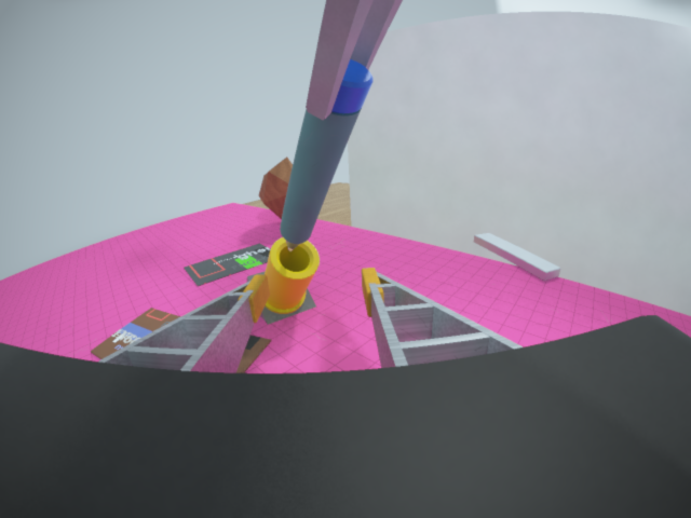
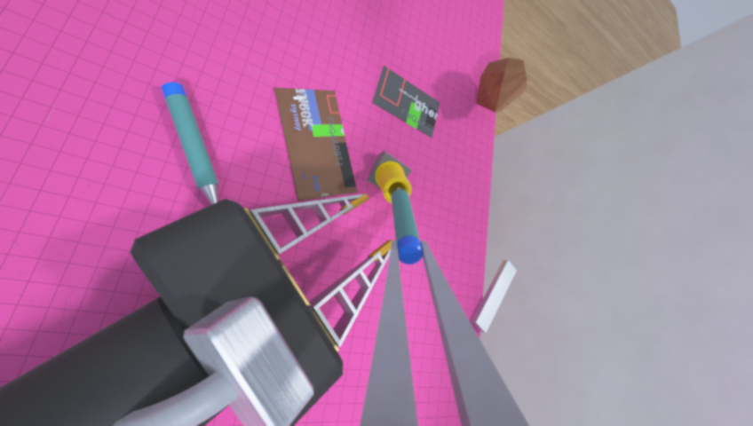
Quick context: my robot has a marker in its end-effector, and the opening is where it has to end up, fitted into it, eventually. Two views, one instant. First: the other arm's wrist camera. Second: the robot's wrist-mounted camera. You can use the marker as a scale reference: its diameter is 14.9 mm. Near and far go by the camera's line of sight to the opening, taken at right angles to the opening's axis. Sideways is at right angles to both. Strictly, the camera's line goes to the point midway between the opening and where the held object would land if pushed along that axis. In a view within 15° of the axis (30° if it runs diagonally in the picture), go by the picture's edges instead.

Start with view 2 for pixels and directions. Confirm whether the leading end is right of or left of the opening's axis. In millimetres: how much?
2.0 mm right

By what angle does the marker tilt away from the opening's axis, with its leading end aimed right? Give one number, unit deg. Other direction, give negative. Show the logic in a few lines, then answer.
Leading end at (398, 188)
50 mm back along its center line: (402, 213)
If it were straight, that would be at (411, 213)
The difference has a component of 7.8 px left
At about 1.35 px/mm, that's 7.8 / 1.35 = 5.8 mm
Its tail end leans asin(5.8 / 50) = 7° that way, so its leading end points right
Final answer: 7
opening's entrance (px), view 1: (295, 256)
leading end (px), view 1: (290, 249)
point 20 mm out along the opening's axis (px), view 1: (303, 234)
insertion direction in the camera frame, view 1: [-0.33, 0.51, 0.79]
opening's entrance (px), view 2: (397, 191)
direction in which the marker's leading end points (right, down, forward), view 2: [0.00, -0.47, 0.89]
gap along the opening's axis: 2.6 mm
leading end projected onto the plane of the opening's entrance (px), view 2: (397, 187)
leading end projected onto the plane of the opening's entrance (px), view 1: (289, 252)

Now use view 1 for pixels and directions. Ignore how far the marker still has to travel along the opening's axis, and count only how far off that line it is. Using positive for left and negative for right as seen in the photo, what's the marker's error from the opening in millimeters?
+3.5 mm

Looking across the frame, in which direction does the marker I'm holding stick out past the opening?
To the left.

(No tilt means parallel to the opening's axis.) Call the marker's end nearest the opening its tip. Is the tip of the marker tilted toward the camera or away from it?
away
